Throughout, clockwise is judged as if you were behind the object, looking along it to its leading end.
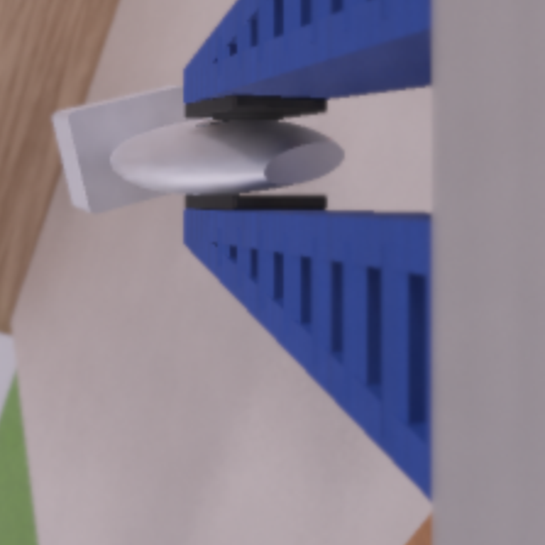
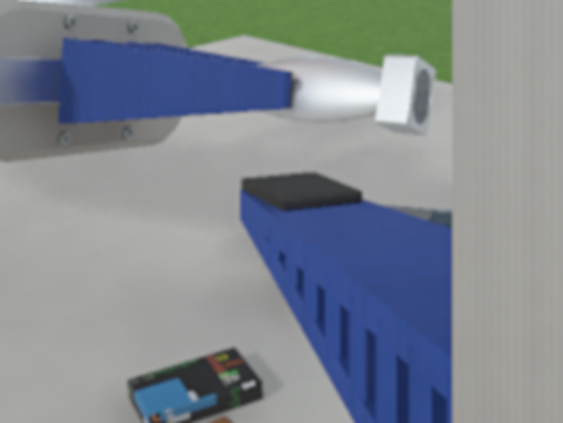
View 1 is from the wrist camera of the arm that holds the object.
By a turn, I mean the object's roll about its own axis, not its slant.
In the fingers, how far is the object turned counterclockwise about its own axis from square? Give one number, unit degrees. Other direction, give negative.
+15

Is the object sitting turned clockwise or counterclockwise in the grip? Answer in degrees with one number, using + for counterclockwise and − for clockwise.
+15
